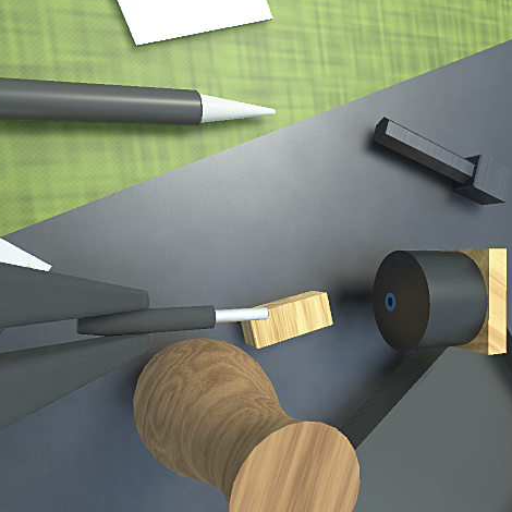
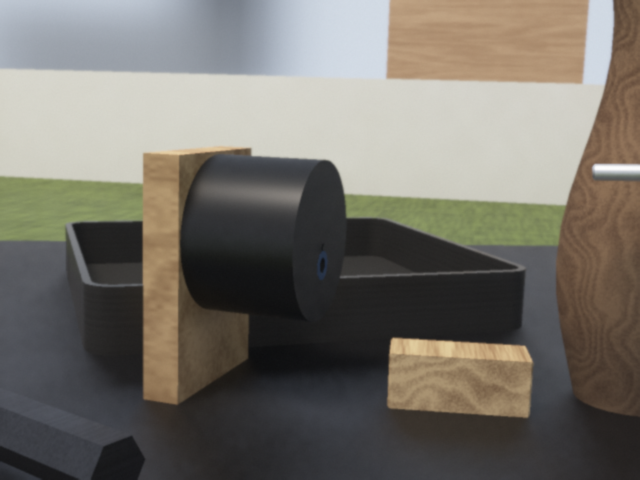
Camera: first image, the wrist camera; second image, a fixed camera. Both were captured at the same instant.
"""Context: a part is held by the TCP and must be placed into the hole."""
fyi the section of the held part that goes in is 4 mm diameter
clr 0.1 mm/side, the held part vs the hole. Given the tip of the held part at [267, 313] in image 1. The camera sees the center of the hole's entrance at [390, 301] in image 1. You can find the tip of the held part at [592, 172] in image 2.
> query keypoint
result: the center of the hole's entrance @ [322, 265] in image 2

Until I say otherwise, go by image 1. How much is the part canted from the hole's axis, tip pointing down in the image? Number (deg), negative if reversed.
-1

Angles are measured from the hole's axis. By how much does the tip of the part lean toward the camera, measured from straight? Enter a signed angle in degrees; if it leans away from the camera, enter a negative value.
-2°

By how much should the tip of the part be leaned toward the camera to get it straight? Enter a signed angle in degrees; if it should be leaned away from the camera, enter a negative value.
2°

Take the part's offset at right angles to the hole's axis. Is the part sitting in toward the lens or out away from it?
in

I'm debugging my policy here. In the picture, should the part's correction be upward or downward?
Upward

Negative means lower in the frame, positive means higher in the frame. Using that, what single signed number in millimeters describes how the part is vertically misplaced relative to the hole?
-1.9 mm
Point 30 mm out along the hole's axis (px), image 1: [329, 304]
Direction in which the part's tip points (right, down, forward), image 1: [0.83, 0.01, 0.56]
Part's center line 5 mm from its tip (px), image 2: [614, 172]
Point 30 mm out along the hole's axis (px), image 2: [432, 275]
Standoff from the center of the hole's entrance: 67.2 mm
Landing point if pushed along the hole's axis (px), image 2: [324, 157]
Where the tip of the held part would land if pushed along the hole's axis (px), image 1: [430, 304]
